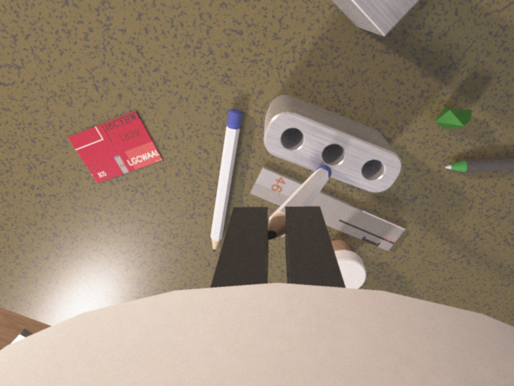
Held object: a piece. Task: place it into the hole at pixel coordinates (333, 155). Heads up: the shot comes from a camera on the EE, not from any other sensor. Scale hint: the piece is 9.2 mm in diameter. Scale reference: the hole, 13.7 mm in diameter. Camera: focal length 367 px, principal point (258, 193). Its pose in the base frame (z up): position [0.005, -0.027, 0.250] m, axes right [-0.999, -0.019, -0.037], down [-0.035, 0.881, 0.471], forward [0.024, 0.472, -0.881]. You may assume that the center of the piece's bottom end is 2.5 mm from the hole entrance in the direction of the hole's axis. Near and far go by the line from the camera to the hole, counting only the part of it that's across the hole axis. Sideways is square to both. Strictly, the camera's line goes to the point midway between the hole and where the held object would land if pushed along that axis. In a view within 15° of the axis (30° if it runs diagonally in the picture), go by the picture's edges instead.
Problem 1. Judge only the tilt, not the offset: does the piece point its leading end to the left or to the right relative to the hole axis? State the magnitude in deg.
right, 9°
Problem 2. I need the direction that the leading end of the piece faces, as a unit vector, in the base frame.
[-0.27, 0.24, -0.93]
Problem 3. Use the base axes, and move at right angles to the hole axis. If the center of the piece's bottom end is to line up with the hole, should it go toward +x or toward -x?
-x
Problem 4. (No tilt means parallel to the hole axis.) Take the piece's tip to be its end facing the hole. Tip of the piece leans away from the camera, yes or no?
Yes
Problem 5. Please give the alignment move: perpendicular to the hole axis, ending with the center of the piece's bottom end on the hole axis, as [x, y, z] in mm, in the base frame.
[-4.7, -10.3, 0.0]
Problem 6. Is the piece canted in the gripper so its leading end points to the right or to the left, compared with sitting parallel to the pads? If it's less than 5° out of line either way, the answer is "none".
right
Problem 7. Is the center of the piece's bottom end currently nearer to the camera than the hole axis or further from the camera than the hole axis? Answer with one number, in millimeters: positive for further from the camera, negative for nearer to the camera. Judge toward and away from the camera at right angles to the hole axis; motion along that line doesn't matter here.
8
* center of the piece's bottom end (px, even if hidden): (324, 172)
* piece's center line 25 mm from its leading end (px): (317, 179)
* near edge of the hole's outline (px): (330, 145)
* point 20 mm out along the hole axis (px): (338, 168)
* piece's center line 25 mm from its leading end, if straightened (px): (329, 191)
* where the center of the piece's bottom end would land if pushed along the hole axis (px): (323, 170)
